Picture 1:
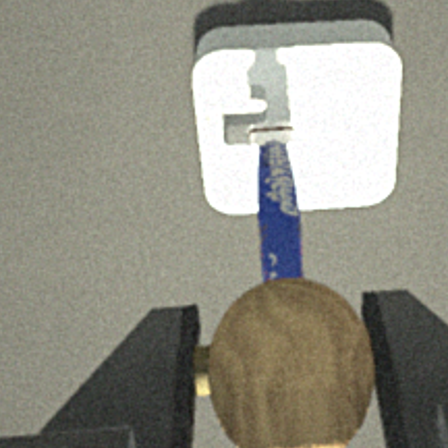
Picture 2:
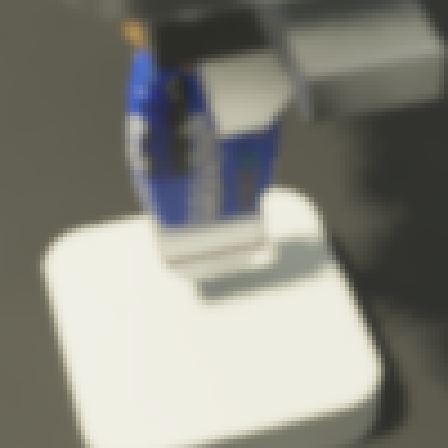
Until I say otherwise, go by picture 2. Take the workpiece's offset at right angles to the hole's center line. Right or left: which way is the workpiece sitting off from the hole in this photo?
left
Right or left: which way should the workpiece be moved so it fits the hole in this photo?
right
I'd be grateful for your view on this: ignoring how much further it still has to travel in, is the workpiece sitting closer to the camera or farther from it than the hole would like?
closer
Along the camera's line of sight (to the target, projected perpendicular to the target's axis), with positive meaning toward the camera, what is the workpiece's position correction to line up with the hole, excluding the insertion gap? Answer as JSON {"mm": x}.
{"mm": -7}
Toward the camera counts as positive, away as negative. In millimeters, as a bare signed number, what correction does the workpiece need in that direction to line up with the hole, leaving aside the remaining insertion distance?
-7
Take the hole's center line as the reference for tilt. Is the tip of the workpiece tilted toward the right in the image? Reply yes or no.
no
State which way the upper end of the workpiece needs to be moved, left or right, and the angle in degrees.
Left, 2 degrees
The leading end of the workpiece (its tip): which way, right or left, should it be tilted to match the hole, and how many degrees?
Right, 2°
